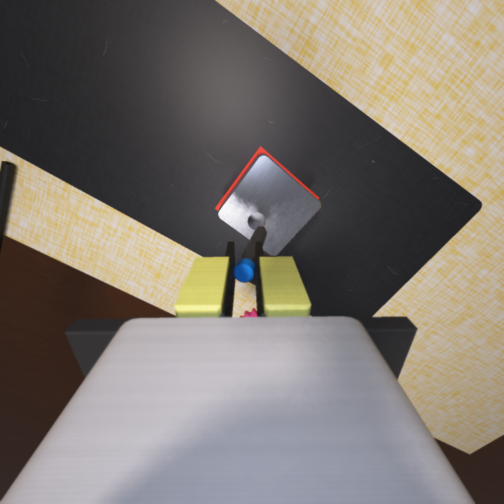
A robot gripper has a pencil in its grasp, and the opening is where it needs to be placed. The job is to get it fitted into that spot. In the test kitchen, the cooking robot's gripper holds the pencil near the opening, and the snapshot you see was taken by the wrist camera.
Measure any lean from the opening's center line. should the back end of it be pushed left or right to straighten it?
right
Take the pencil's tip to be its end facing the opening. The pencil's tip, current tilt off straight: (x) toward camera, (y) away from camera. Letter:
y
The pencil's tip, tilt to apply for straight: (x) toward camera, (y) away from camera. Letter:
x
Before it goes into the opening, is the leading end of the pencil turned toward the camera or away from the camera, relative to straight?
away
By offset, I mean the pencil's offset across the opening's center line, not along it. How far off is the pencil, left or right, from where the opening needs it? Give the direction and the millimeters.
5 mm right
